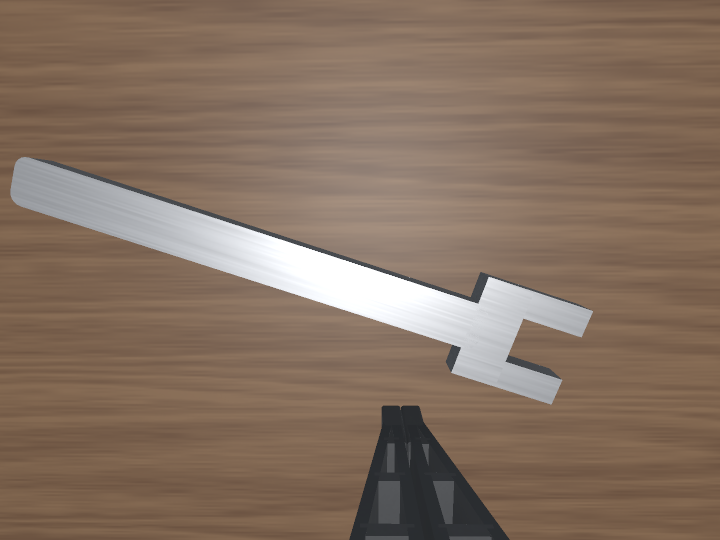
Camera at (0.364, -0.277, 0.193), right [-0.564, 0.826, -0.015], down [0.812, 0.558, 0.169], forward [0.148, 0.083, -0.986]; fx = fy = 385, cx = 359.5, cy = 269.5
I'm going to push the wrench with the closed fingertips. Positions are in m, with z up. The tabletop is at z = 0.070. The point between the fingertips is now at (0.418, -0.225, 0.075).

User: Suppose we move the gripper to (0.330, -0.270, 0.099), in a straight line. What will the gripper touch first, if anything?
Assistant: Nothing
